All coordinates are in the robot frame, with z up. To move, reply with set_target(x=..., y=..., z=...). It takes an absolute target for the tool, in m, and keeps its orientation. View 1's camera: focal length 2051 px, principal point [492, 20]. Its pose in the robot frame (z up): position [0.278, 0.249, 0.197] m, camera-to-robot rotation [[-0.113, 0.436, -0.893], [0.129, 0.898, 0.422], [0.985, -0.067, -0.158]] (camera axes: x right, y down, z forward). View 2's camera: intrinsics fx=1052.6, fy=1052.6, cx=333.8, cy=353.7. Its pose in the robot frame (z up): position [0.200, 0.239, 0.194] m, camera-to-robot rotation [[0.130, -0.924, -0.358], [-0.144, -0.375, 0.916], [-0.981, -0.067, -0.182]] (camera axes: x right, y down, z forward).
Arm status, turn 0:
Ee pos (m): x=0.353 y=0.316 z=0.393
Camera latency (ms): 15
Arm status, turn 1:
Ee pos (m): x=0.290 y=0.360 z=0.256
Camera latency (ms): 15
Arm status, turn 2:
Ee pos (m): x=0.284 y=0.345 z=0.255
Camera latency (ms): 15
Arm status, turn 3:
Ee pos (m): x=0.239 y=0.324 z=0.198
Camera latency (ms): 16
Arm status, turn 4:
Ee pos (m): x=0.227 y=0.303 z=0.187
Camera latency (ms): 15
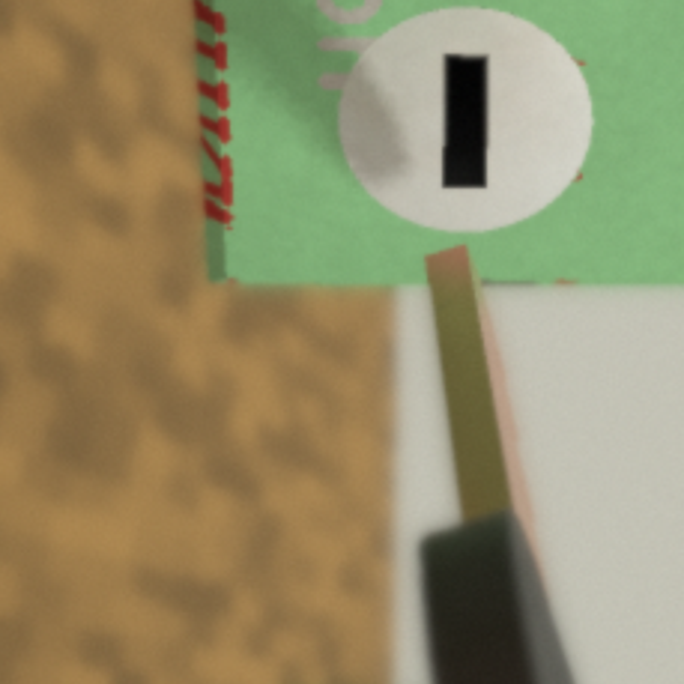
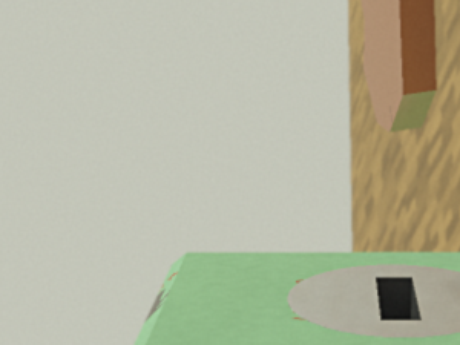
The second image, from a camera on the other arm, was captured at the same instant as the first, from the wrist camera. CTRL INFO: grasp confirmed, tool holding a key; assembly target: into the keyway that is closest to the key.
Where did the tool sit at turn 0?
x=0.353 y=0.316 z=0.393
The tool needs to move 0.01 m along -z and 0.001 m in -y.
set_target(x=0.227, y=0.302, z=0.177)
